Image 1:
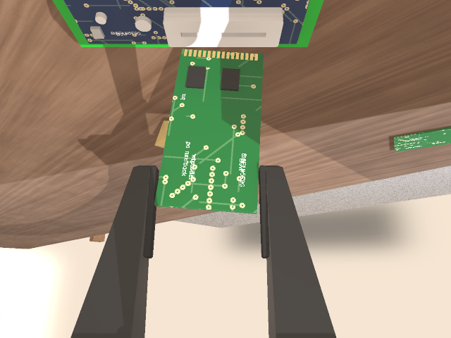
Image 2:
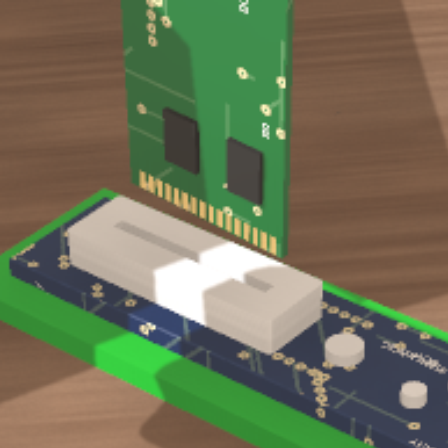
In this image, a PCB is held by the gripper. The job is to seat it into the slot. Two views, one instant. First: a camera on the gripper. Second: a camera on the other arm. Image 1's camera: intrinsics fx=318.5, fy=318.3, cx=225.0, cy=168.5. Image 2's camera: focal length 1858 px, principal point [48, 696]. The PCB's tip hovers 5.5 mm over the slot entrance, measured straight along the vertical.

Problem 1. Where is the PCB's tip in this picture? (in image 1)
[222, 52]

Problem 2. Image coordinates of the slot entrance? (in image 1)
[223, 34]

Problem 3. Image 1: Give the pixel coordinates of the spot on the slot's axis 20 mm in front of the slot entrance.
[223, 75]

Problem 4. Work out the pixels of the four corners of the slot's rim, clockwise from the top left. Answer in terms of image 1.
[180, 32], [266, 32], [265, 36], [181, 36]

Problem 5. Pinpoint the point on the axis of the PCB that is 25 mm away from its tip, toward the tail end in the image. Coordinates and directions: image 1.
[217, 100]

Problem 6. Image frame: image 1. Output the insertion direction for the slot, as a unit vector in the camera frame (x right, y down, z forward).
[0.00, -0.95, 0.32]

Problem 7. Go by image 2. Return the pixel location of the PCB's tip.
[207, 218]

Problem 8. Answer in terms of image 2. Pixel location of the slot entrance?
[191, 255]

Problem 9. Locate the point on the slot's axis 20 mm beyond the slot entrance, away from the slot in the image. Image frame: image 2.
[188, 154]

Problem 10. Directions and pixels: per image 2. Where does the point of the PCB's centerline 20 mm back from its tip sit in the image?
[206, 123]

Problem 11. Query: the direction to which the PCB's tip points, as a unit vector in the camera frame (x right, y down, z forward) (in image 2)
[0.08, 0.61, 0.79]

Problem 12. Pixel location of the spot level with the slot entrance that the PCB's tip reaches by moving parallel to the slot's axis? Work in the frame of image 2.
[208, 245]

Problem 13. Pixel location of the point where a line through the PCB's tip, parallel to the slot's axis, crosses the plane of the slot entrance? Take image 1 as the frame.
[222, 41]

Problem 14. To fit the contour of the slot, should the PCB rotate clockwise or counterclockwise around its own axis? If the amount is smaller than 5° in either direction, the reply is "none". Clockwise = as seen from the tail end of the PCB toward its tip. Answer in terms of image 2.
none

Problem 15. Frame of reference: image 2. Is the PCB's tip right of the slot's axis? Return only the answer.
Yes

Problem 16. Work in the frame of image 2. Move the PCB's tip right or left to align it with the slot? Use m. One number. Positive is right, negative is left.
-0.0031

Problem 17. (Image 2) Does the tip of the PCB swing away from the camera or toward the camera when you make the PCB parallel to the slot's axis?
Toward

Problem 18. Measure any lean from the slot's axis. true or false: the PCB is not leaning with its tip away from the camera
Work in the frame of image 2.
false

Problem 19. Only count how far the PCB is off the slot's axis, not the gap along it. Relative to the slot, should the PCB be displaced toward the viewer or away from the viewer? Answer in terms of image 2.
Toward the viewer

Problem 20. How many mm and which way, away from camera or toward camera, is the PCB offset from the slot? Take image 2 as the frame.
2.9 mm away from the camera.

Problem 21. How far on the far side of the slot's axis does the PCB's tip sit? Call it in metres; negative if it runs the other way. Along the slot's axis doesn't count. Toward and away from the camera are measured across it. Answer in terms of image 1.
0.0042

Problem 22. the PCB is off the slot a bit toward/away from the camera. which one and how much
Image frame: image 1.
away, 4.2 mm

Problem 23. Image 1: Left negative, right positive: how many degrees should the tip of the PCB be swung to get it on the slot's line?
-4.6°

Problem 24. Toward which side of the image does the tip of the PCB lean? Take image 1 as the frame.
Right
